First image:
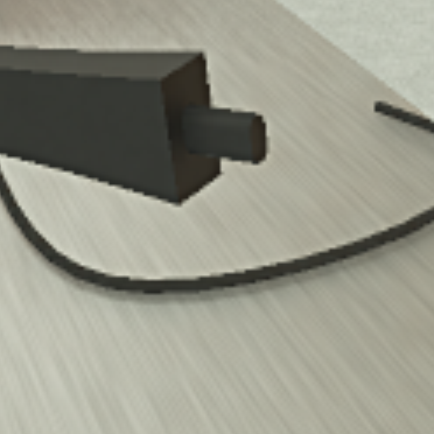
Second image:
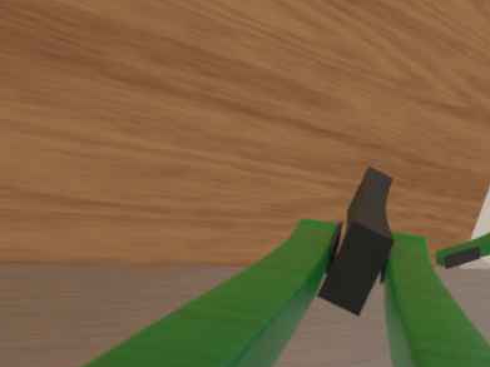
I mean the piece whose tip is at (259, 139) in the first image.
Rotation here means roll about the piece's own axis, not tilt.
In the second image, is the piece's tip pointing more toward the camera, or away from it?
away

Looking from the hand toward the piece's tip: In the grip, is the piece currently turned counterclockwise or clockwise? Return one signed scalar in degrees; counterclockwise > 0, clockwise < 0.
-17
